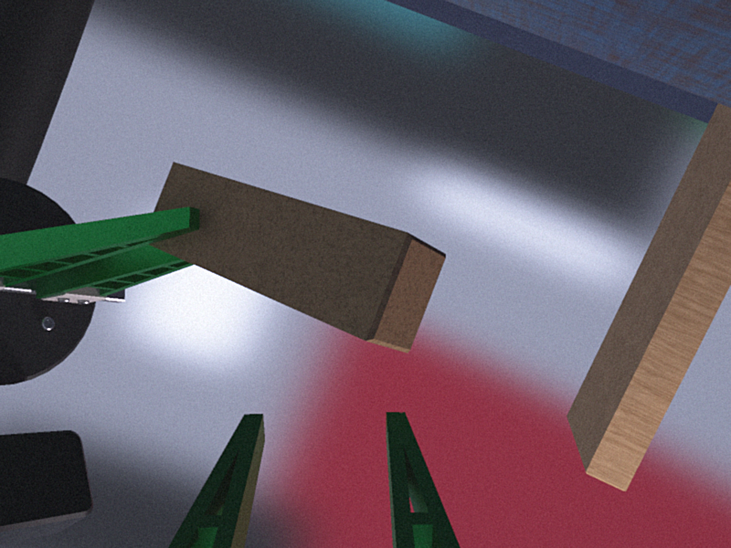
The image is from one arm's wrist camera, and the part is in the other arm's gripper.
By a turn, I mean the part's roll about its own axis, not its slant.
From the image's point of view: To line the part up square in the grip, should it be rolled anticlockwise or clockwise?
Anticlockwise
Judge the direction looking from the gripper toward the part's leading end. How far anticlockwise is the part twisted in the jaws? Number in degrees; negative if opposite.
7
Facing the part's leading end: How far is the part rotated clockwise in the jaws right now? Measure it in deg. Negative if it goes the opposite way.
7
